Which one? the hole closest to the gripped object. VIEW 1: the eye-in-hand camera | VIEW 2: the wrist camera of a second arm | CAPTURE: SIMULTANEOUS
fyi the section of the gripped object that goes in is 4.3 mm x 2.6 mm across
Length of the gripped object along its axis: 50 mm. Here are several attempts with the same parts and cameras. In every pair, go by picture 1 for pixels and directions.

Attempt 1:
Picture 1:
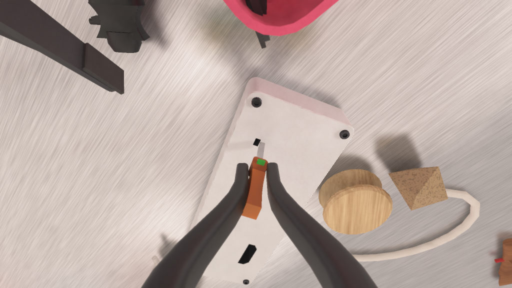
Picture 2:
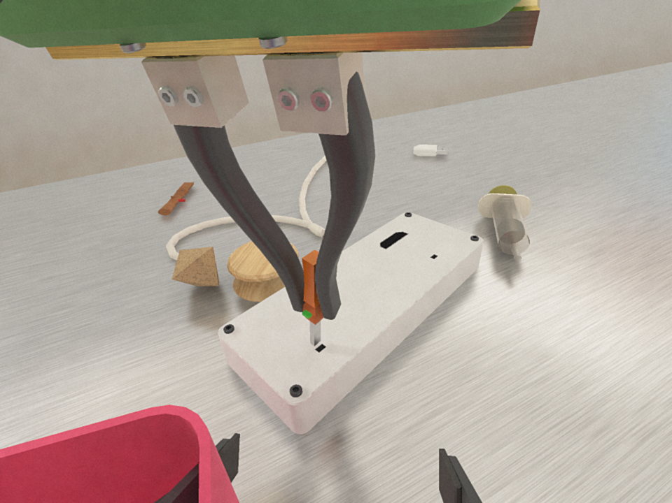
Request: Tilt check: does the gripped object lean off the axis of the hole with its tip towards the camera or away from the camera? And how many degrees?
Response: 2 degrees away
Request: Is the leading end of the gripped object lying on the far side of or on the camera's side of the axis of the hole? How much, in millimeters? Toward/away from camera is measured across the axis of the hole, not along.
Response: 0.5 mm to the far side
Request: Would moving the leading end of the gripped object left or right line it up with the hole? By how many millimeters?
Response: 2.5 mm left
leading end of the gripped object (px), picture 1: [261, 145]
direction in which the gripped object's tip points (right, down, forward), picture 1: [0.10, -0.51, 0.86]

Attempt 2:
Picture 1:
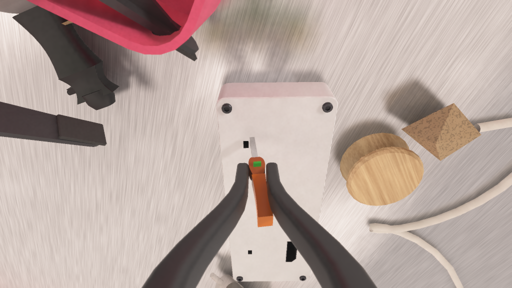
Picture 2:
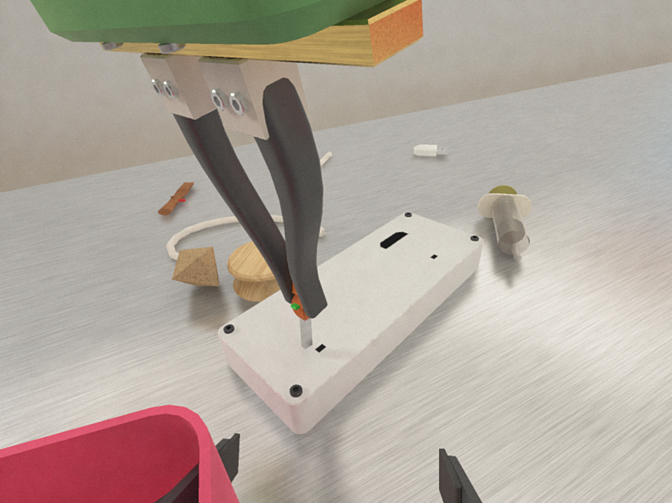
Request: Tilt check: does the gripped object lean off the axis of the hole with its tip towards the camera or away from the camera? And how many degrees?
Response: 8 degrees towards
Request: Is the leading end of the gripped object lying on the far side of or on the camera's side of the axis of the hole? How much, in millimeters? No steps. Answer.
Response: 5.0 mm to the camera's side
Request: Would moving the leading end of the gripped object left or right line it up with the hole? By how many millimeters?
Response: 3.1 mm left
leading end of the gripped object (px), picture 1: [252, 140]
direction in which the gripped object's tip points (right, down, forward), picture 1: [-0.12, -0.66, 0.74]
